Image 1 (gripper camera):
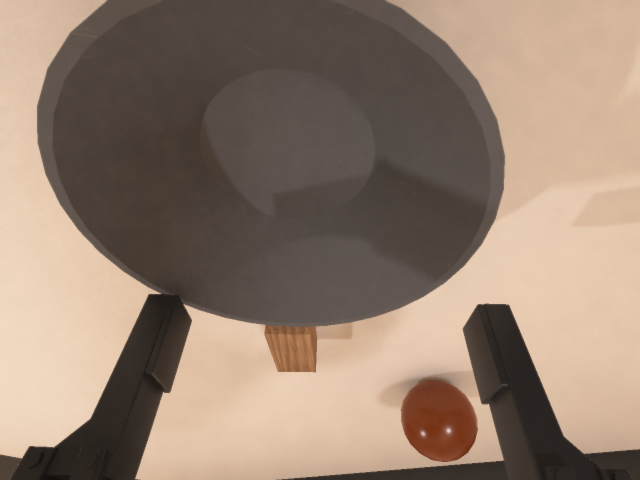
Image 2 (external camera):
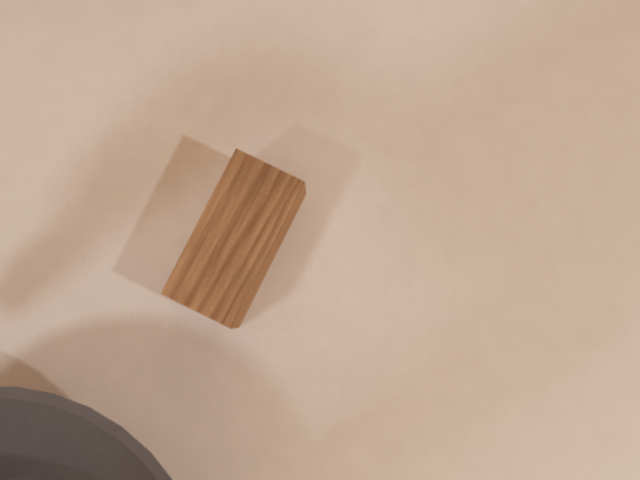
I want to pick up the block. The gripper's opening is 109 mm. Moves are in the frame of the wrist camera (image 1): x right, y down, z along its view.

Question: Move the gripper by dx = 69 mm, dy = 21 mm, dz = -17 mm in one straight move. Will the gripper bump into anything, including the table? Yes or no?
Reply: No

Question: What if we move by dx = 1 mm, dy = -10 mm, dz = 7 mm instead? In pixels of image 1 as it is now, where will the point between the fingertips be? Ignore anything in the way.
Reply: [328, 284]

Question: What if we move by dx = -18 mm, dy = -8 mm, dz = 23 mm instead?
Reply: [285, 283]

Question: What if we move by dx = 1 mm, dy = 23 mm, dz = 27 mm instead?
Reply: [328, 349]

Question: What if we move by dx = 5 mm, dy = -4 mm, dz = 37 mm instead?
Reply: [335, 288]

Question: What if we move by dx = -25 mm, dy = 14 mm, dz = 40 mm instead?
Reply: [274, 325]

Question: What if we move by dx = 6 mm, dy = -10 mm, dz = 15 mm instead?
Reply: [340, 281]

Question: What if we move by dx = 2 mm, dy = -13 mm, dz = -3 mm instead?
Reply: [332, 279]
